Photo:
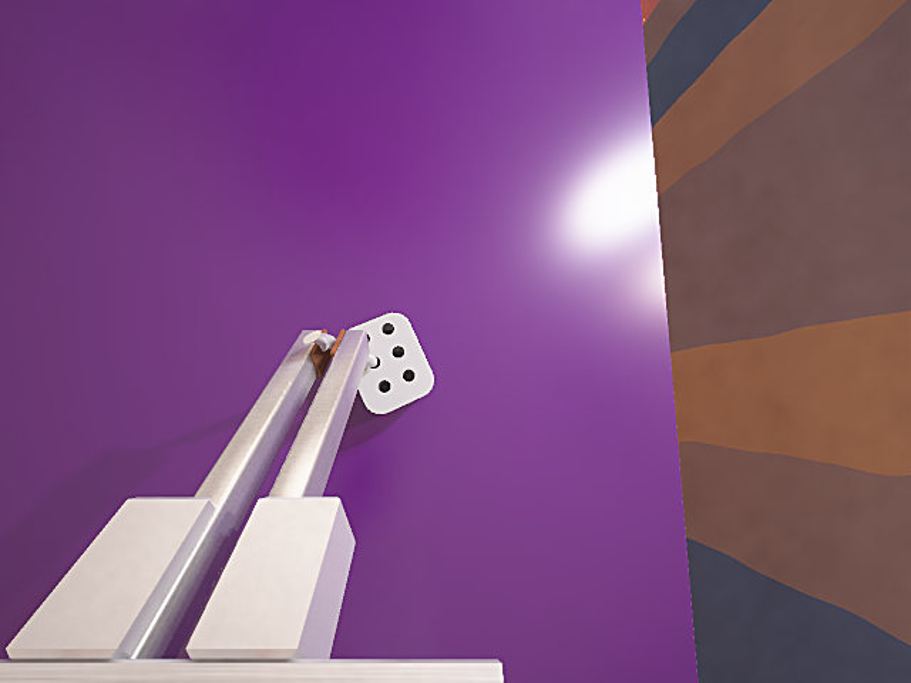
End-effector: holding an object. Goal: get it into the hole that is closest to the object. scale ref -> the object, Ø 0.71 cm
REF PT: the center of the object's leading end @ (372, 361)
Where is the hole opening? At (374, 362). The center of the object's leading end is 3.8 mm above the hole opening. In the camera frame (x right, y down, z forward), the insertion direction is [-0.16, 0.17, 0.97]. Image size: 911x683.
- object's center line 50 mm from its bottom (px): (346, 351)
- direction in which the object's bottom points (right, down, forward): [0.00, 0.16, 0.99]
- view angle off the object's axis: 15°
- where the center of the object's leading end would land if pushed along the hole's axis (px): (372, 362)
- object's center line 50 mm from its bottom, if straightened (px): (363, 350)

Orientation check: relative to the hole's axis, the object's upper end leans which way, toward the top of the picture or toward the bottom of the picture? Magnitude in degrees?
down, 1°

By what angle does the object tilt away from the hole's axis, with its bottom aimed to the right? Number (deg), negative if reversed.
+9

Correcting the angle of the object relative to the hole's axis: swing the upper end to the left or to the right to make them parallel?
right
